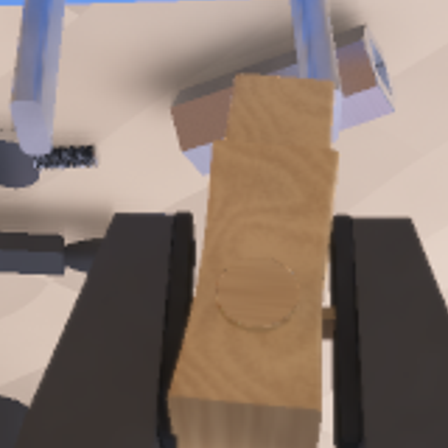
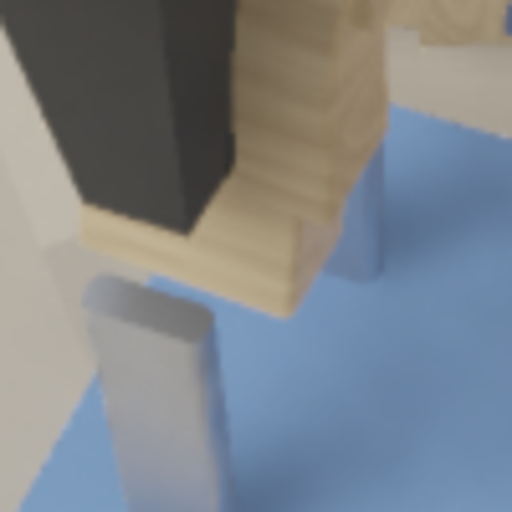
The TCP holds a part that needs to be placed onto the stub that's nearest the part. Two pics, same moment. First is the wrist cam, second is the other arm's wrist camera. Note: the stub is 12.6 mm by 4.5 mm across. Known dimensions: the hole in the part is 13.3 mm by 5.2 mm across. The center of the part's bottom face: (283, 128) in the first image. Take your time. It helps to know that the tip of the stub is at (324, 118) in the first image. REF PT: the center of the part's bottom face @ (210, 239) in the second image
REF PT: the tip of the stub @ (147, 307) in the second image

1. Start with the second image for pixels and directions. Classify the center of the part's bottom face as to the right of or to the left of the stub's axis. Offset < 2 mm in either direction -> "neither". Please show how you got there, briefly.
Leading end at (210, 239), stub at (147, 307)
Gap along the axis ≈ 4.4 mm
Pushed straight on, it lands at (214, 268)
Its miss has a component of 71.5 px to the right
Scale that way ≈ 10.9 px/mm
Offset = 71.5 / 10.9 = 6.6 mm
Answer: right
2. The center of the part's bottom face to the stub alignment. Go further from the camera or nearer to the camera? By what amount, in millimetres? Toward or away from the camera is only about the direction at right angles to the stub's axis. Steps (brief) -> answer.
The second image: leading end at (210, 239), stub at (147, 307)
The first image: leading end at (283, 128), stub at (324, 118)
Let g be the gap along the axis, d the offset away from the second image's camera, and s the offset to the right in the second image
s ≈ 6.6 mm
In the second image it looks 5.2 mm out along the axis: 0.59 g + 0.81 d - 0.02 s = 5.2
In the first image it looks -5.7 mm across the axis (right is positive): -0.92 d - 0.39 s = -5.7
Solving: g = 4.4 mm, d = 3.4 mm
Answer: nearer, 3.4 mm
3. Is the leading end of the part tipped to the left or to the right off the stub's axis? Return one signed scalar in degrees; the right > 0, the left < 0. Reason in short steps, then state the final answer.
Leading end at (210, 239)
10 mm back along its center line: (216, 157)
If it were straight, that would be at (202, 168)
The difference has a component of 15.3 px to the right
At about 11.52 px/mm, that's 15.3 / 11.52 = 1.3 mm
Its back end leans asin(1.3 / 10) = 7° that way, so its leading end points to the left
Answer: -7
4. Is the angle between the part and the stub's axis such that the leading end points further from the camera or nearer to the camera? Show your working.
If it were straight, the part would be seen about 38° from end-on
It's seen about 45° from end-on
Its back end leans 45 - 38 = 7° further from the camera, so its leading end points nearer to the camera
Answer: nearer
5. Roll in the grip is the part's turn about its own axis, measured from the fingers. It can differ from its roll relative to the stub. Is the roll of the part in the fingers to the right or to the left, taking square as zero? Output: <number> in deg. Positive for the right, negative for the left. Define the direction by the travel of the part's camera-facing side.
0
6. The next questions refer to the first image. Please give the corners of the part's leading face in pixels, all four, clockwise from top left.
(234, 71), (335, 78), (326, 179), (236, 172)
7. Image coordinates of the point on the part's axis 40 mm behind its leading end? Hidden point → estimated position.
(251, 398)
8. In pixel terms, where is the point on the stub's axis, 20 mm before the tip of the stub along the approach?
(342, 238)
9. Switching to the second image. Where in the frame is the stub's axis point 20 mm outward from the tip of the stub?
(124, 167)
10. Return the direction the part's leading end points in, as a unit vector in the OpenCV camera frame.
[-0.08, 0.67, 0.74]
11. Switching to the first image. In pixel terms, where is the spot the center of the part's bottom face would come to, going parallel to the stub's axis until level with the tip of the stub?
(280, 103)
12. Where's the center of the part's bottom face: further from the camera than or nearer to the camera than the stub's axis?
nearer
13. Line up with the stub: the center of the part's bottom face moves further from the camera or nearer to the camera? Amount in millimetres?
further, 4.5 mm
